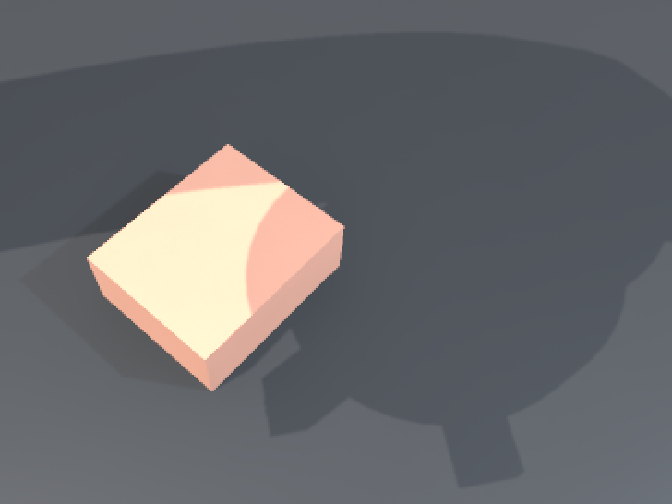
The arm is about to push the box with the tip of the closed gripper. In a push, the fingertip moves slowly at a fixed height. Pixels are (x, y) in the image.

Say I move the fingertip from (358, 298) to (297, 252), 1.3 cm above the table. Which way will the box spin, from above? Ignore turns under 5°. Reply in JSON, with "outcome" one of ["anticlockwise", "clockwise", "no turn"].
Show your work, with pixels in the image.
In the image, it goes mostly left.
The center of mass is at (220, 261).
The push's line passes above the center of mass.
Pushing left, above the center of mass, turns it counterclockwise.
Answer: {"outcome": "anticlockwise"}
